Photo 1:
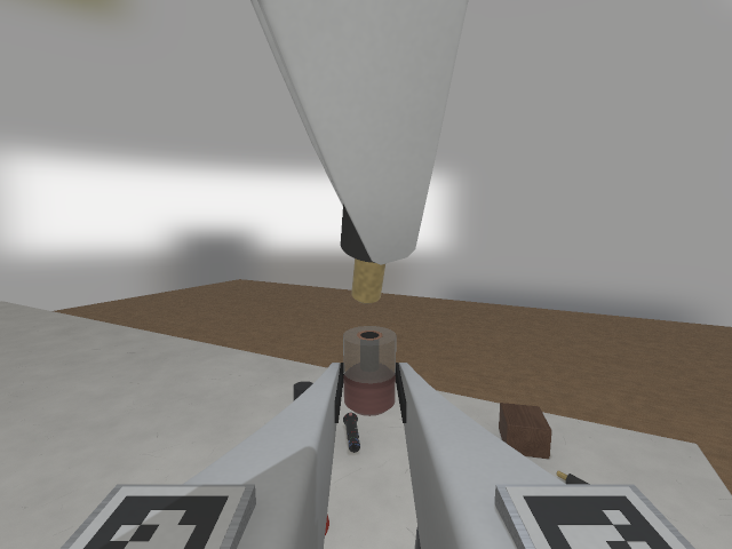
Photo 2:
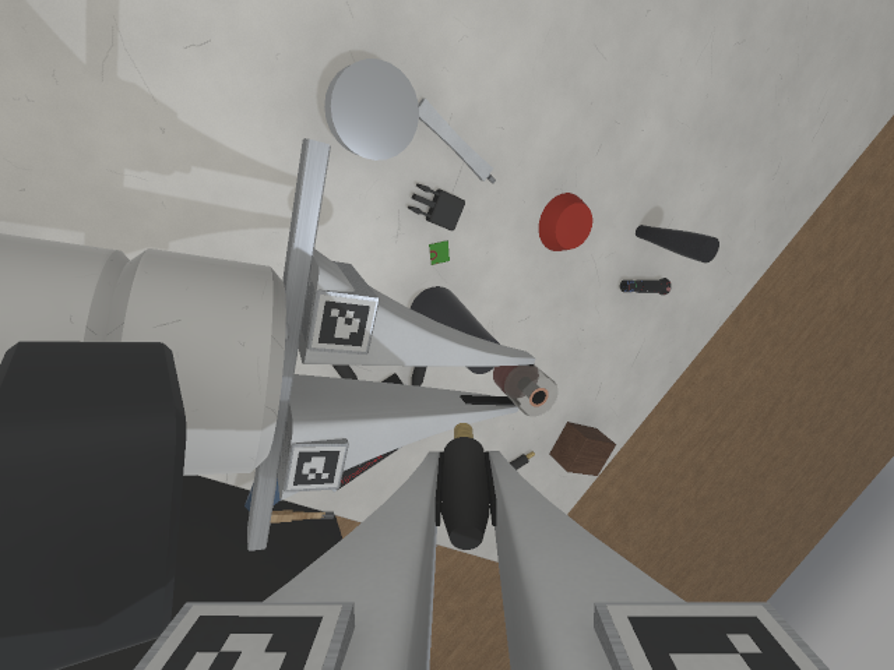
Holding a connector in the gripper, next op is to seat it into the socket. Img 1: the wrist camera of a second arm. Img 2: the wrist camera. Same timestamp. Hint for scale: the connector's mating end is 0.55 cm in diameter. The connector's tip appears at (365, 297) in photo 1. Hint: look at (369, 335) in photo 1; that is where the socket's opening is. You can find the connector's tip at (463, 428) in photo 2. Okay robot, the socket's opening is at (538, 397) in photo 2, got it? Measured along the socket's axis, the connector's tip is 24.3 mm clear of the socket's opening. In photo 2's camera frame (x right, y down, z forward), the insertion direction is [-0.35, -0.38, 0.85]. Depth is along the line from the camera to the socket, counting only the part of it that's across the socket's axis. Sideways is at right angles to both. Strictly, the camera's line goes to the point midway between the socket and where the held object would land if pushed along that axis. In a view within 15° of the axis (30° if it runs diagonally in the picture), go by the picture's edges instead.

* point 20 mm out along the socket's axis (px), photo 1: (369, 272)
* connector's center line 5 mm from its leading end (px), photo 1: (368, 275)
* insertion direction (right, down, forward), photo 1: [0.00, 0.98, 0.21]
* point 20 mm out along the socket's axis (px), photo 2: (570, 426)
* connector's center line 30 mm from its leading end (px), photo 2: (465, 507)
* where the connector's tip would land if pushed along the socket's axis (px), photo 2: (435, 388)
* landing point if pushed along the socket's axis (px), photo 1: (365, 414)
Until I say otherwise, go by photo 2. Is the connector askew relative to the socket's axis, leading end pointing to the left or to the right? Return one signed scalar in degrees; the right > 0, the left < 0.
+17
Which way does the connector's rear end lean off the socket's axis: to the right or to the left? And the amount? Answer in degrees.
left, 17°
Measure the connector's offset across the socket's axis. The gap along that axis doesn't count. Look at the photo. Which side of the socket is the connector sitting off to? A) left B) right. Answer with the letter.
A
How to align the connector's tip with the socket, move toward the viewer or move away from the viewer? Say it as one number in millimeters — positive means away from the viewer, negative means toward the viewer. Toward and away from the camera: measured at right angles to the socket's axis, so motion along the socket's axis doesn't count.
+34.6
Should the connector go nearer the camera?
No
